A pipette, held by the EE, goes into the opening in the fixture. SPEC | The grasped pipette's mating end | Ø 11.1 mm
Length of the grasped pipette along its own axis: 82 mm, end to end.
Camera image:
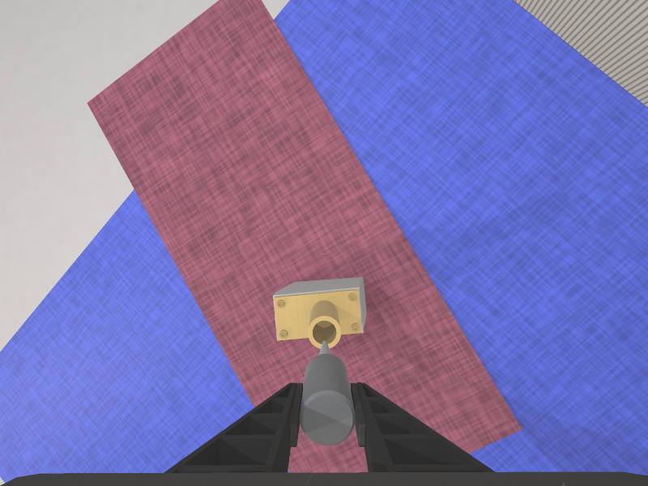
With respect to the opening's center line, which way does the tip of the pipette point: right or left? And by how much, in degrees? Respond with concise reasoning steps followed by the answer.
Tip at (324, 342)
50 mm back along its center line: (326, 378)
If it were straight, that would be at (325, 378)
The difference has a component of 1.0 px right
At about 2.37 px/mm, that's 1.0 / 2.37 = 0.4 mm
Its back end leans asin(0.4 / 50) = 0° that way
Final answer: 0 degrees
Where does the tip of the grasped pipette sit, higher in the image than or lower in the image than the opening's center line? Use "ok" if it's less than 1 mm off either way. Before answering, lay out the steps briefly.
Tip at (324, 342), opening at (324, 332)
Gap along the axis ≈ 33.7 mm
Pushed straight in, it lands at (324, 327)
Its miss has a component of 5.4 px up in the image
Scale that way ≈ 1.48 px/mm
Offset = 5.4 / 1.48 = 3.6 mm
Final answer: higher
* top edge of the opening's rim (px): (324, 320)
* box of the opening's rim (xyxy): [312, 320, 336, 344]
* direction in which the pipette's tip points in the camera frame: [-0.01, -0.01, 1.00]
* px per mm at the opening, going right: 1.5
